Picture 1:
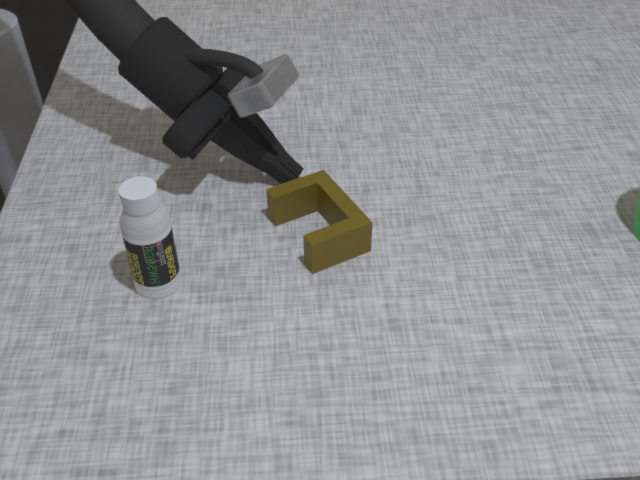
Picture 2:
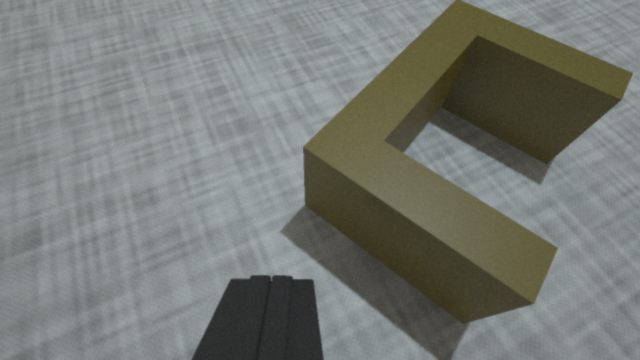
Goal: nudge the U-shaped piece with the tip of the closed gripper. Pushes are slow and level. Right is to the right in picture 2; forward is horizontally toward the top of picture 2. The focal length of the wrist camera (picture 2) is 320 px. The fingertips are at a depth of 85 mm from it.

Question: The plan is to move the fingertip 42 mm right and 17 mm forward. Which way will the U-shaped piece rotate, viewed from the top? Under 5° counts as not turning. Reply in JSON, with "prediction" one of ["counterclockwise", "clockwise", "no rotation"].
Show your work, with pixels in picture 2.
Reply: The push goes from (272, 301) to (418, 242).
In picture 2, it goes mostly right.
The center of mass is at (439, 131). Projected to the push's height, it's at (431, 147).
The push's line passes below the center of mass.
Pushing right, below the center of mass, turns it counterclockwise.
Answer: {"prediction": "counterclockwise"}
